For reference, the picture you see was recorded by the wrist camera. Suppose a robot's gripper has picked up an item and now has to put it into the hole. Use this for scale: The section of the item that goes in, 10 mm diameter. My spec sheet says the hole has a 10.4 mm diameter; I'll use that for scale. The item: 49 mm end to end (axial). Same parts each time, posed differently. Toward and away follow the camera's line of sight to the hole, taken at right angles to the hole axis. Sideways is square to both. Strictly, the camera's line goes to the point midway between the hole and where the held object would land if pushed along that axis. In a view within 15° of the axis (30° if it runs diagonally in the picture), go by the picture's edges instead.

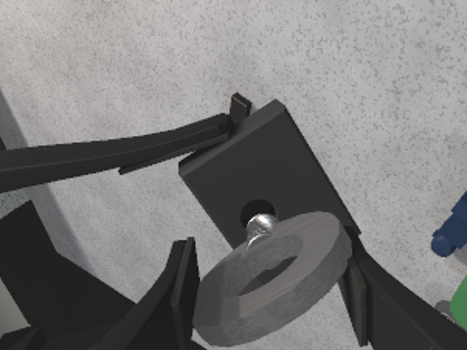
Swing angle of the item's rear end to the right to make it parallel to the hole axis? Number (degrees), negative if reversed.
7

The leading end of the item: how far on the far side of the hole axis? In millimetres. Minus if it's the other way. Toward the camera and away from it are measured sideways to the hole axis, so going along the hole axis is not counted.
0.0
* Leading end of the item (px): [264, 229]
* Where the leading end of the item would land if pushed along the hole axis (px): [258, 217]

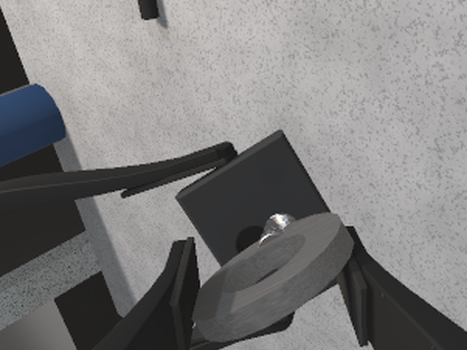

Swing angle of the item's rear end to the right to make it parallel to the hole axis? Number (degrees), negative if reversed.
8

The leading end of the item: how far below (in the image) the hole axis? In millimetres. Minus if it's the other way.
-5.3
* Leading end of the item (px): [282, 229]
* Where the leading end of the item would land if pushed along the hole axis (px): [281, 225]
